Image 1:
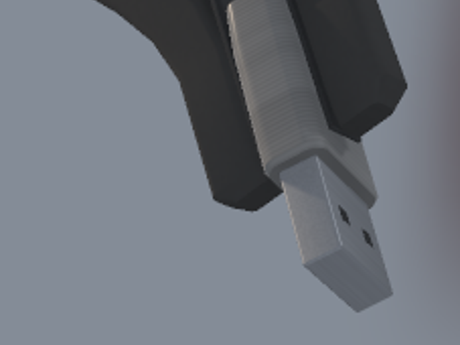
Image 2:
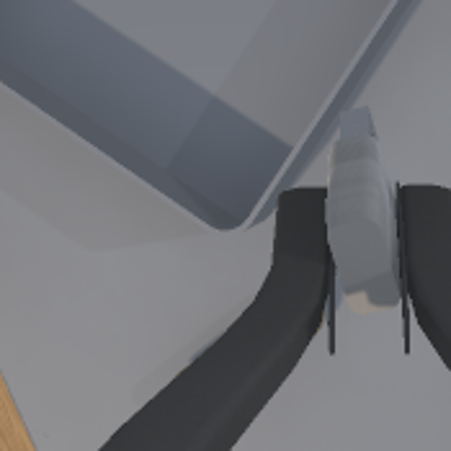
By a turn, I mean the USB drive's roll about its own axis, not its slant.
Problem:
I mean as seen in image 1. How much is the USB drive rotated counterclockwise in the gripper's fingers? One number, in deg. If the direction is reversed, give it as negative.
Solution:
-13
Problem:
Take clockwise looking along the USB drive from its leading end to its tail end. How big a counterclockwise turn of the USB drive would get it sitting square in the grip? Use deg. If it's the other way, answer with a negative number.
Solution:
13
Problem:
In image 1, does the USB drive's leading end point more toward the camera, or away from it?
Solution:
Toward
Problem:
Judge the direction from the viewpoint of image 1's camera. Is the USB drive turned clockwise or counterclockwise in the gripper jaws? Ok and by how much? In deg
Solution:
Clockwise, 13°
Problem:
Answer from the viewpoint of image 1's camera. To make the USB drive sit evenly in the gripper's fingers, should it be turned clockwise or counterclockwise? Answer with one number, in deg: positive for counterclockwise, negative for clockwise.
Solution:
13
